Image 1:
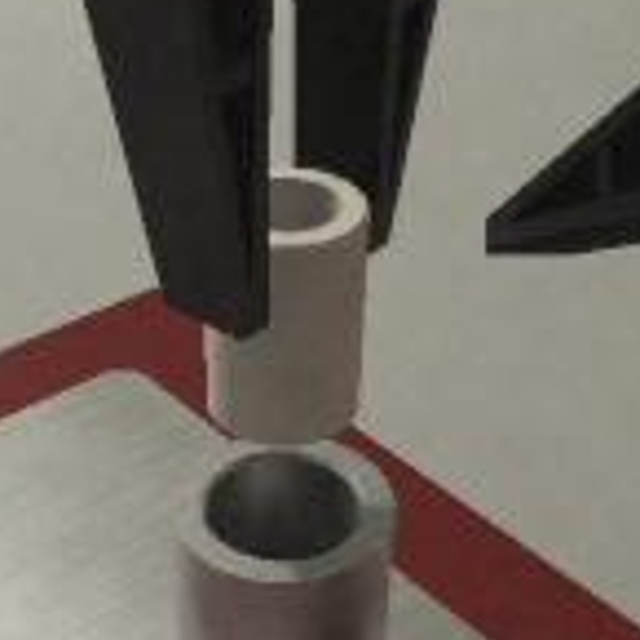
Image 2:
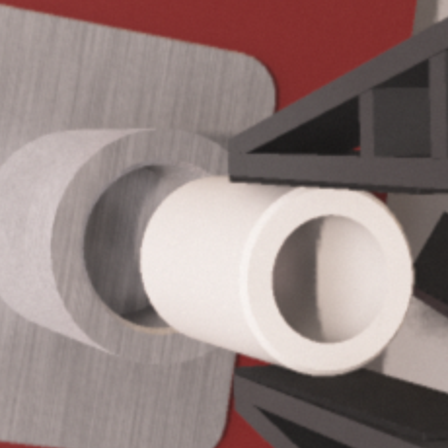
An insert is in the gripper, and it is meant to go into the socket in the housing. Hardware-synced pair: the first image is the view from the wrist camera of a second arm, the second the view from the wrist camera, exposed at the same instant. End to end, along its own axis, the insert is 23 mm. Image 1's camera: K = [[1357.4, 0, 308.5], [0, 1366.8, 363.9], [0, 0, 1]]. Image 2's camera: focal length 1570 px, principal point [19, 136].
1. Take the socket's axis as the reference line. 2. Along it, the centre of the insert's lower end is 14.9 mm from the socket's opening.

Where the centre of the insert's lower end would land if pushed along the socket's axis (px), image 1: [282, 504]
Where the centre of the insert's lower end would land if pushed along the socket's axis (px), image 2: [163, 248]
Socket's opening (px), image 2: [163, 246]
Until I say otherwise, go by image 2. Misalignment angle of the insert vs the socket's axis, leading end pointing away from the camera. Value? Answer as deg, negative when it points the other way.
0
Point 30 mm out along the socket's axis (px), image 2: [284, 268]
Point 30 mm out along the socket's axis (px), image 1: [285, 276]
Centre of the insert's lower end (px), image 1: [283, 398]
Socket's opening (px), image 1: [283, 503]
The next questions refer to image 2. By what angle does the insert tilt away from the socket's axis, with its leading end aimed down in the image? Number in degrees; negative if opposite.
0
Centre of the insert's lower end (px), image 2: [218, 258]
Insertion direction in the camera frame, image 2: [-0.27, 0.00, 0.96]
